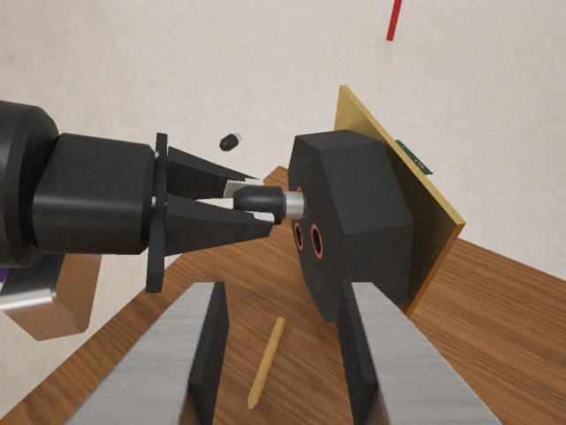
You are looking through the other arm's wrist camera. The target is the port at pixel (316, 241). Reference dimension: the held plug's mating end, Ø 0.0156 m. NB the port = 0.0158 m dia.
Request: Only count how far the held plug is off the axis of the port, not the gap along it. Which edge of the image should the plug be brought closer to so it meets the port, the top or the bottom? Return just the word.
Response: bottom
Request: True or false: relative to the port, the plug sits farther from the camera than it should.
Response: False
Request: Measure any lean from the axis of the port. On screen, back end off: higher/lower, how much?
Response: Higher, 9.4°
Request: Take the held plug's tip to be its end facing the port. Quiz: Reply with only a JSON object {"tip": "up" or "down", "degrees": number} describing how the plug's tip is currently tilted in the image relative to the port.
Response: {"tip": "down", "degrees": 9.4}
